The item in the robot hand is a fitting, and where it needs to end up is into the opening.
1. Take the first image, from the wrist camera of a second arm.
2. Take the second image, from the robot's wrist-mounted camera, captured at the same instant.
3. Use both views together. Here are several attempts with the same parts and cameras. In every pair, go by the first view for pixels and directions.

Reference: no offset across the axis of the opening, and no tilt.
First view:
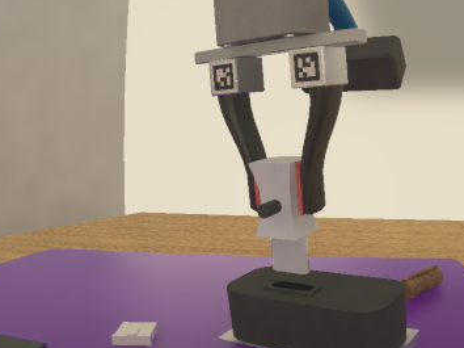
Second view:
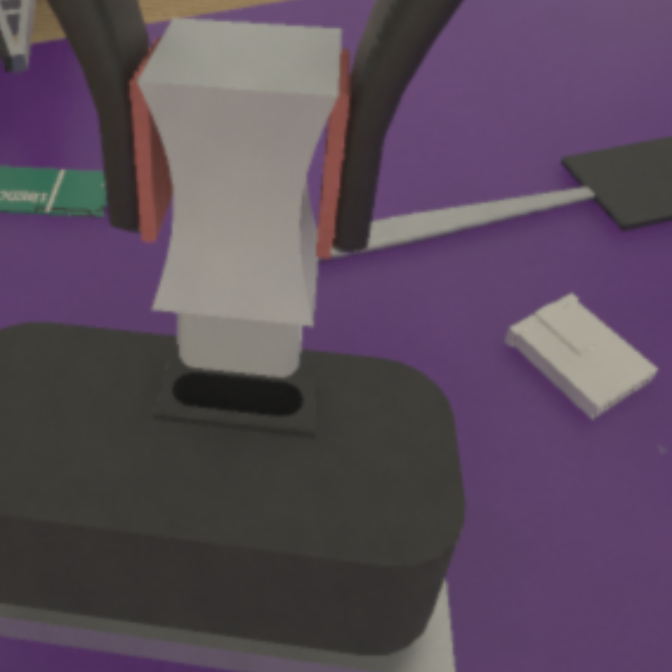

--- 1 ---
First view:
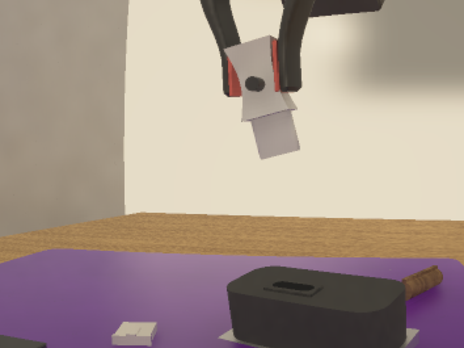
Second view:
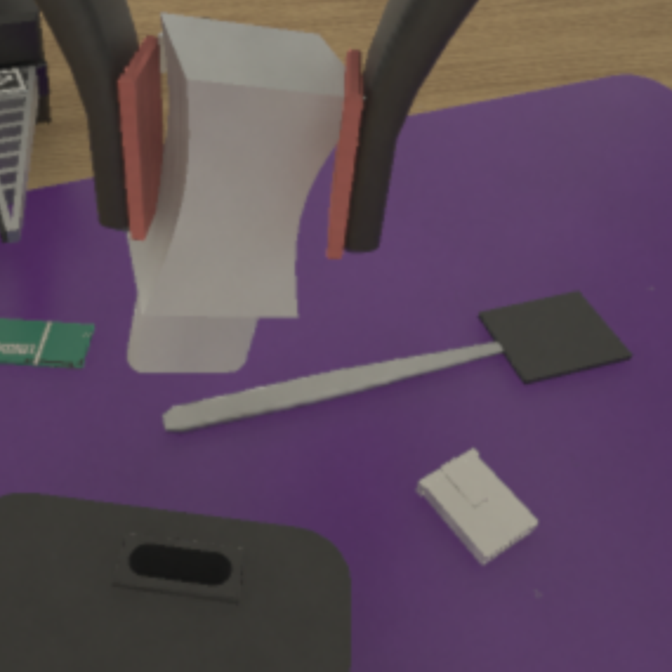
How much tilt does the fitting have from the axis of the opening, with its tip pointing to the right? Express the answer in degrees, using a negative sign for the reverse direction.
9
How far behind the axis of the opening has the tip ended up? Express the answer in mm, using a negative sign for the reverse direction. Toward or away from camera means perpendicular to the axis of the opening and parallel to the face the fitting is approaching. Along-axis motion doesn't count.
5.0
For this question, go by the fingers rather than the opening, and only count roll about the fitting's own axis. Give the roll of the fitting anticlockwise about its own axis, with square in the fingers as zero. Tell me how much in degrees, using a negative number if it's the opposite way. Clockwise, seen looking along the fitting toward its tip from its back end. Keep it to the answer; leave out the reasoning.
21
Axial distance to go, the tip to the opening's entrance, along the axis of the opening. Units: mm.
63.7 mm

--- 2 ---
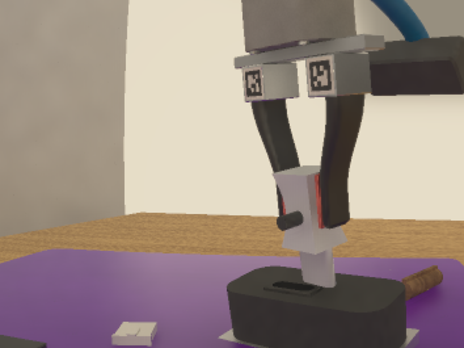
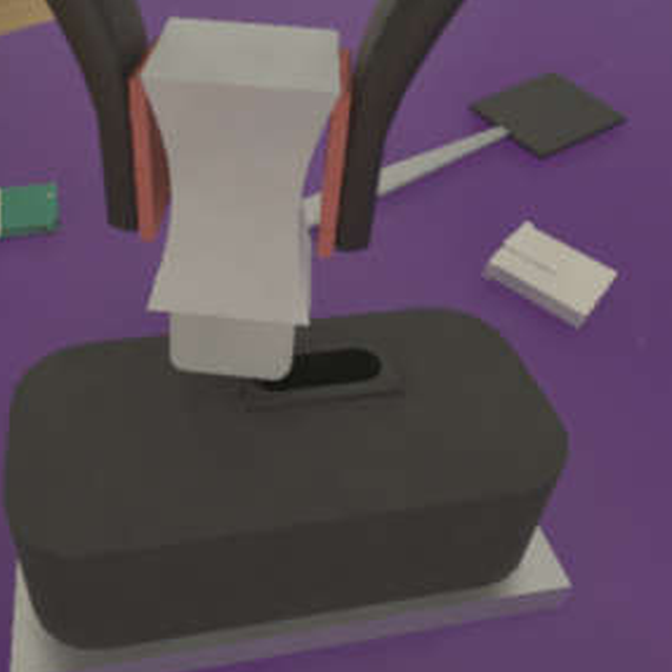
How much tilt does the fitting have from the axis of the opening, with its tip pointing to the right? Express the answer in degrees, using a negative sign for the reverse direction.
2
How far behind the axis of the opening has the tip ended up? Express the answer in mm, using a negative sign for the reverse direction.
-8.5
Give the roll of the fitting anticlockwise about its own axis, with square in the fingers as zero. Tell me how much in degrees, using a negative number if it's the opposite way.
2
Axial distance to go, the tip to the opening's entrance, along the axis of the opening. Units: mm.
3.5 mm

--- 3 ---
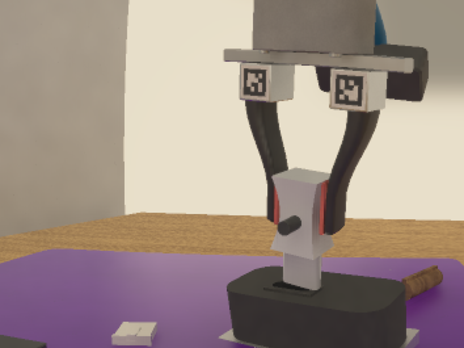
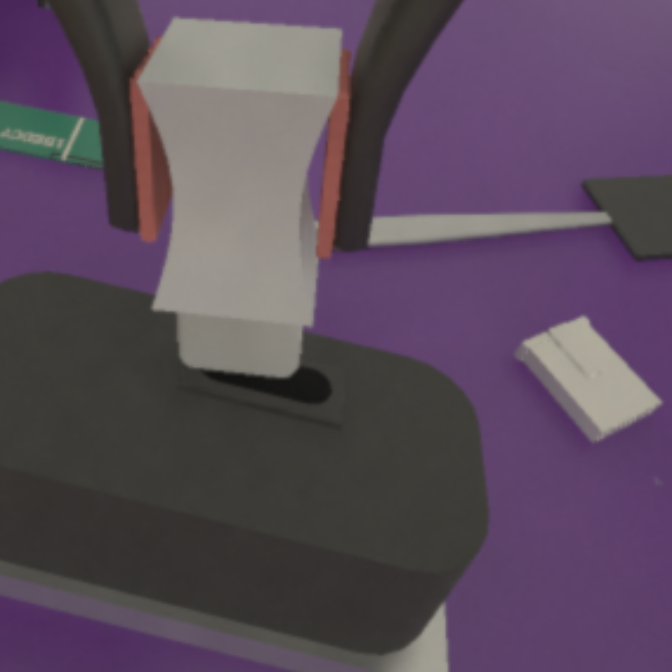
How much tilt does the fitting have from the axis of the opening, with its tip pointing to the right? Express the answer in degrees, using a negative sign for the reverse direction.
-7
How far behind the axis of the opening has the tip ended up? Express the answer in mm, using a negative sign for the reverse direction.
-2.8
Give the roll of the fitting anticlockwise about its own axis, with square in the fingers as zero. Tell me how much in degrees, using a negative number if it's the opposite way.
0
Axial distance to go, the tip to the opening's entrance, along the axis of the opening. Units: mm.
1.6 mm

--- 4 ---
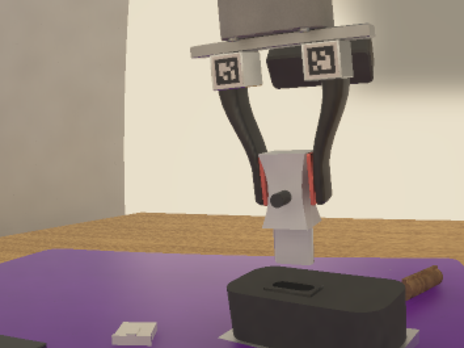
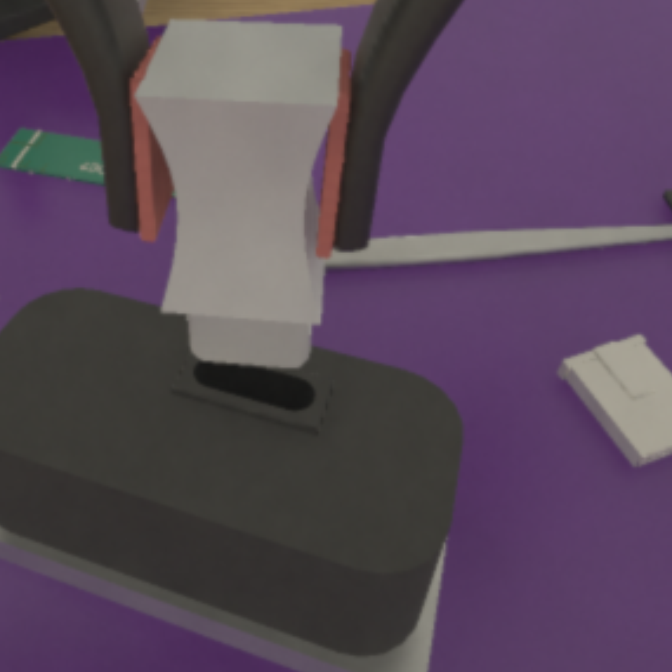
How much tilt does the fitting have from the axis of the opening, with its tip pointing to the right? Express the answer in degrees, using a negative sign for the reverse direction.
-2
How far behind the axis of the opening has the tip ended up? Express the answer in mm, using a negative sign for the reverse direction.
2.8
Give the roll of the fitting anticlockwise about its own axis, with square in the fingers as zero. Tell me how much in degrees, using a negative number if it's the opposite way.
0
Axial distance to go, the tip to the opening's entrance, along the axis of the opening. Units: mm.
10.9 mm

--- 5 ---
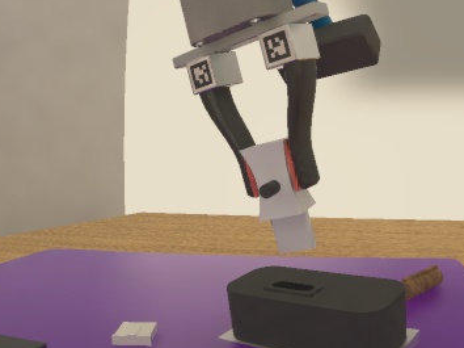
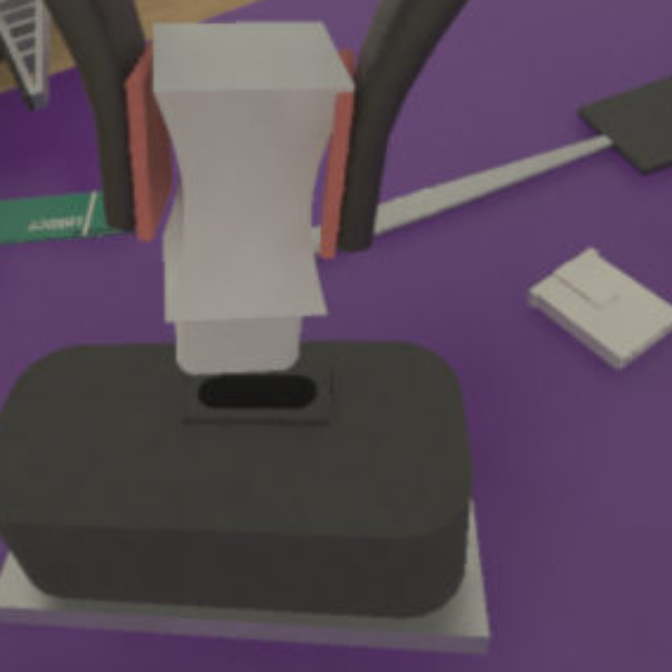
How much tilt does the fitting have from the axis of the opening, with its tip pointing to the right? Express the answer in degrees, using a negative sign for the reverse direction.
10
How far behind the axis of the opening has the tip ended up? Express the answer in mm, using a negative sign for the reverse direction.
5.8
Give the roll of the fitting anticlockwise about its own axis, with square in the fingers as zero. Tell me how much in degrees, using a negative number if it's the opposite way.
13
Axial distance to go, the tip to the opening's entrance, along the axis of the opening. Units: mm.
16.5 mm
